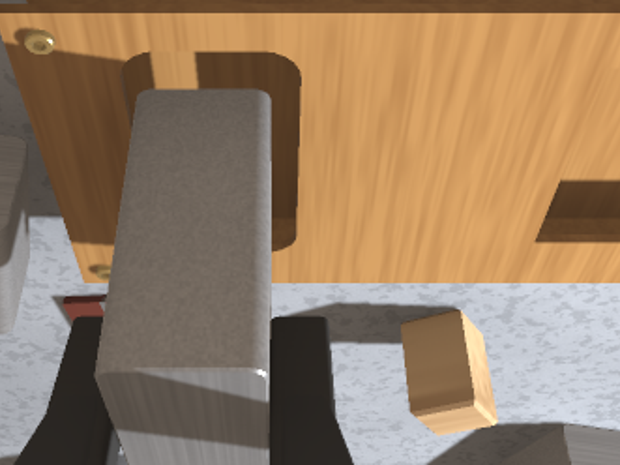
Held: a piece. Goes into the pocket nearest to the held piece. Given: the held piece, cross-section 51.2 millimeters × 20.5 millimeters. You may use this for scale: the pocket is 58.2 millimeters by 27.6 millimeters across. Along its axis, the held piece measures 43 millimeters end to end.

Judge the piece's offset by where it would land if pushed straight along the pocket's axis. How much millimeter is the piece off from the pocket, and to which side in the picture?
1 mm to the left
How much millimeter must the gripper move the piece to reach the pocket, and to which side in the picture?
1 mm to the right
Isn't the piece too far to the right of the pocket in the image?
No
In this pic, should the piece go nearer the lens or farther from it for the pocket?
Nearer
